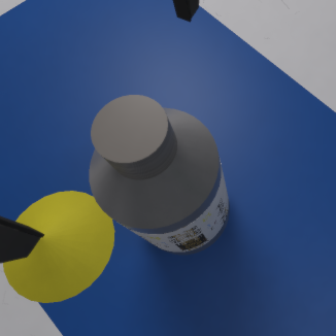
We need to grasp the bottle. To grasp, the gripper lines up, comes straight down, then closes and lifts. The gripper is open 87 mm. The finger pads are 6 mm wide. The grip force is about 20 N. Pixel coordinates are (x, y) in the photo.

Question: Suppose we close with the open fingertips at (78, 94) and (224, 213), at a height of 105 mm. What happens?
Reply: It's held firmly, and lifts cleanly.
